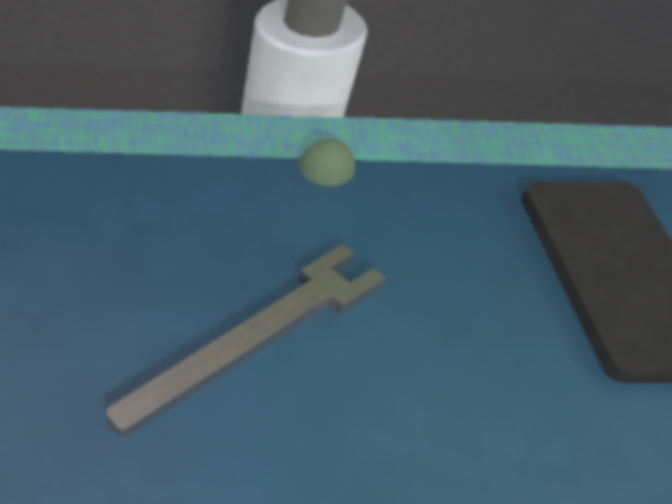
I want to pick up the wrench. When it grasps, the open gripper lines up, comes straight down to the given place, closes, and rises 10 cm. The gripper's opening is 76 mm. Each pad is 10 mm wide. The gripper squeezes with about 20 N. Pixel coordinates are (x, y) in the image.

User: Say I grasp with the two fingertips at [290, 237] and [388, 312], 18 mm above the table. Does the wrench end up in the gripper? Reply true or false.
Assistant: false
